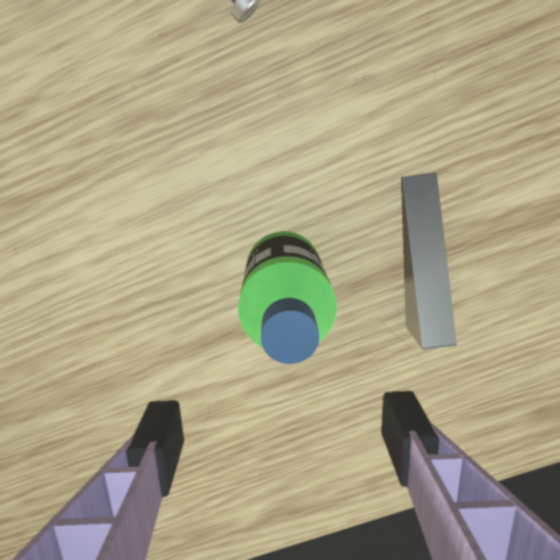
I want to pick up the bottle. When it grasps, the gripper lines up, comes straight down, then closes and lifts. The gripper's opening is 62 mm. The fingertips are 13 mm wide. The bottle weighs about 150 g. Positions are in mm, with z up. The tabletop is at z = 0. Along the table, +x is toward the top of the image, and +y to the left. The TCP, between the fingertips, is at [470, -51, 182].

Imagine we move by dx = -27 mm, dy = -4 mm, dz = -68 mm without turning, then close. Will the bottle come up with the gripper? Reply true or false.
false

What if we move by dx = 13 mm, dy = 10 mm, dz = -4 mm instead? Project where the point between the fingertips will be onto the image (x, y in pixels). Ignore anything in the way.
[249, 372]

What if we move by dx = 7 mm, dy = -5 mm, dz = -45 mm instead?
[290, 333]
